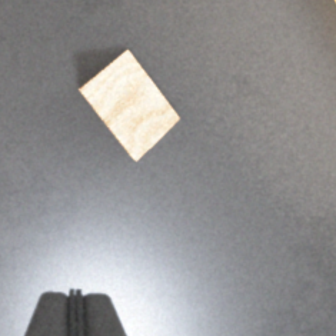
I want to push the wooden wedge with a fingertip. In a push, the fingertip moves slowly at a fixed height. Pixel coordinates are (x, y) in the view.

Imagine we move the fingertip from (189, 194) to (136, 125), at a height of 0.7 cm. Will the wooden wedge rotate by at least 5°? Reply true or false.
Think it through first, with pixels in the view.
In the view, it goes mostly up.
The center of mass is at (124, 109).
The push's line passes through the center of mass.
Pushing up, through the center of mass, slides it with almost no turn.
Answer: false
